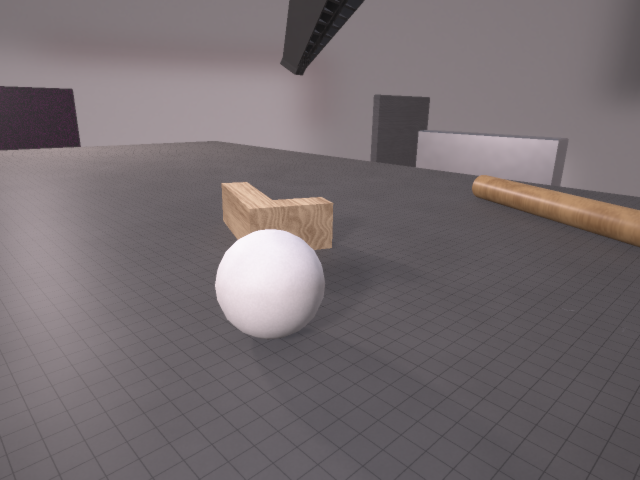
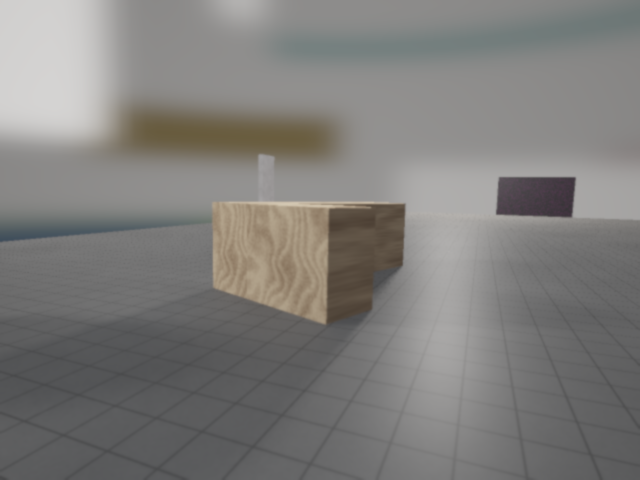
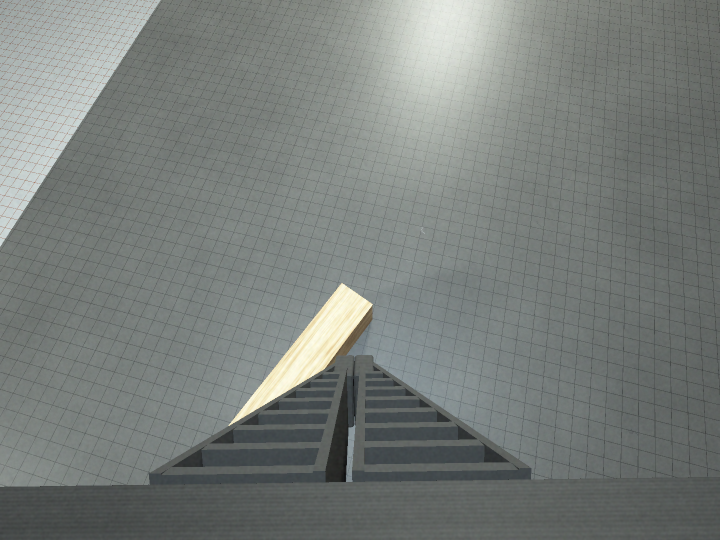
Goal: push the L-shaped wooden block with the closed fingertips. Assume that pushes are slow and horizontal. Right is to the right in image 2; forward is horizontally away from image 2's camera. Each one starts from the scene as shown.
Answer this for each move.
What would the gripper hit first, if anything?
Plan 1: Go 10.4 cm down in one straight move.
Nothing
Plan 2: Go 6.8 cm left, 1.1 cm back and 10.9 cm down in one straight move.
The L-shaped wooden block
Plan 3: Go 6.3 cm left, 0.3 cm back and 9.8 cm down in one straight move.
The L-shaped wooden block
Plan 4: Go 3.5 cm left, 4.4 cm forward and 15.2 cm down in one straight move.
The L-shaped wooden block
